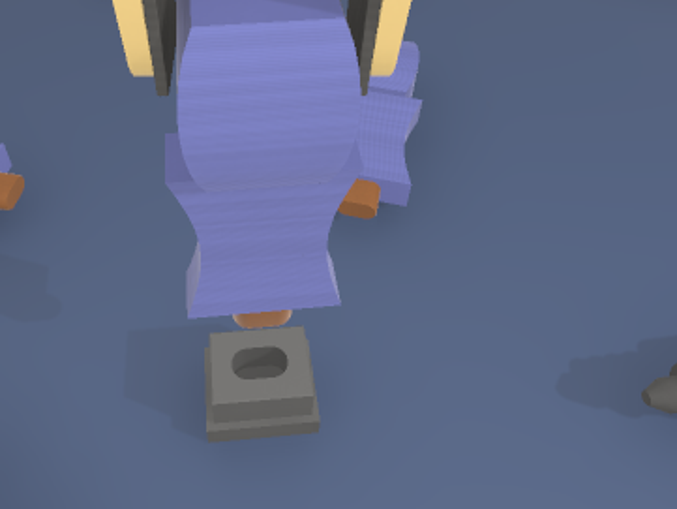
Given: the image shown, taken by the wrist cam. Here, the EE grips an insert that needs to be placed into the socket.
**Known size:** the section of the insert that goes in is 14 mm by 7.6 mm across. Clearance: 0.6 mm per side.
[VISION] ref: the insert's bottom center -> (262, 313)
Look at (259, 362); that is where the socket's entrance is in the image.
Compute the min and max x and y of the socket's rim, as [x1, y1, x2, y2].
[231, 346, 287, 379]
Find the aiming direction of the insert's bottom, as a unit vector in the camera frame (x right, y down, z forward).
[0.00, 0.69, 0.72]
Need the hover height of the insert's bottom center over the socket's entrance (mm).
28.9 mm
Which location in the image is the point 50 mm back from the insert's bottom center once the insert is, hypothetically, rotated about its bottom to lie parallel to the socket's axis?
(261, 168)
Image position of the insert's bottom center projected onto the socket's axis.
(259, 304)
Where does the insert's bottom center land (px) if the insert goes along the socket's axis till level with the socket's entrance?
(262, 370)
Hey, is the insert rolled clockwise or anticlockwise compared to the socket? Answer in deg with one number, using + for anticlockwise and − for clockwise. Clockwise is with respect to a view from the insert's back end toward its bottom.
1
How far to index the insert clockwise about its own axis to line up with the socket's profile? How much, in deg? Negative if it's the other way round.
1
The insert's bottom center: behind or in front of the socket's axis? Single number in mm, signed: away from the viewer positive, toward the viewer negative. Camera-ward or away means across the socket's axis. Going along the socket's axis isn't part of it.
-2.3
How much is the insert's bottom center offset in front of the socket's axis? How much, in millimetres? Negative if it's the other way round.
2.3
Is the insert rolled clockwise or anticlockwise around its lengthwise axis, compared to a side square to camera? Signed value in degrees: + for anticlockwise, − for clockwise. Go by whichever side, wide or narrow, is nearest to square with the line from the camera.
6
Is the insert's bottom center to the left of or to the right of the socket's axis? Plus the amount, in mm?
right, 0.7 mm
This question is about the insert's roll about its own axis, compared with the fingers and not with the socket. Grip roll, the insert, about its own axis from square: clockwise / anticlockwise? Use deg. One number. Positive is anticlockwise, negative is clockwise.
6
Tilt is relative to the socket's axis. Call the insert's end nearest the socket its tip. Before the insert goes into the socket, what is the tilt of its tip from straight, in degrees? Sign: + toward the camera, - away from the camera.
-2°
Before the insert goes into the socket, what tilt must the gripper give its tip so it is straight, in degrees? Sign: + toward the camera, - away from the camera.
+2°
